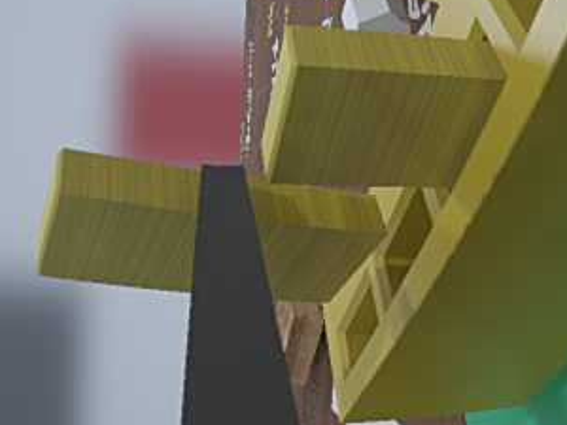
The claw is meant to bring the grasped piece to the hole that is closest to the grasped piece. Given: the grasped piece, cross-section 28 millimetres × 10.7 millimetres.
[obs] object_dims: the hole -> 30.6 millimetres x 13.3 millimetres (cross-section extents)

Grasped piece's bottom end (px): (354, 251)
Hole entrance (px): (399, 242)
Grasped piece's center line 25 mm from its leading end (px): (251, 241)
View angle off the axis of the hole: 69°
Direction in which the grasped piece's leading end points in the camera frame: [0.92, 0.18, 0.34]
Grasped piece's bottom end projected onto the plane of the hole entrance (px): (394, 251)
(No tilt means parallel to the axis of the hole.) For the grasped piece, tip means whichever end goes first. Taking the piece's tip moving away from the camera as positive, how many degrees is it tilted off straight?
13°
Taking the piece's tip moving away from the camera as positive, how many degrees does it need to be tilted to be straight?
-13°
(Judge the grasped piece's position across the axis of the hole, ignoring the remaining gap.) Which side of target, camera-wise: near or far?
Far.
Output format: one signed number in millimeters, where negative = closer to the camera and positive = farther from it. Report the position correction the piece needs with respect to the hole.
-3
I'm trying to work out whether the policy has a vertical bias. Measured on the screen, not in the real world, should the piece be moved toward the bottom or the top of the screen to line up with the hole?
Top
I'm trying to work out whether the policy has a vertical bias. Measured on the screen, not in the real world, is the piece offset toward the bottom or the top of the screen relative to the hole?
Bottom
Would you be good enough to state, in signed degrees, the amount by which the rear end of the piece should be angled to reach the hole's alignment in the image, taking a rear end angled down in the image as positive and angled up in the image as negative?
+4°
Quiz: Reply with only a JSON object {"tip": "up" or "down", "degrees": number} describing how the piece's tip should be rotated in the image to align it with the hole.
{"tip": "up", "degrees": 4}
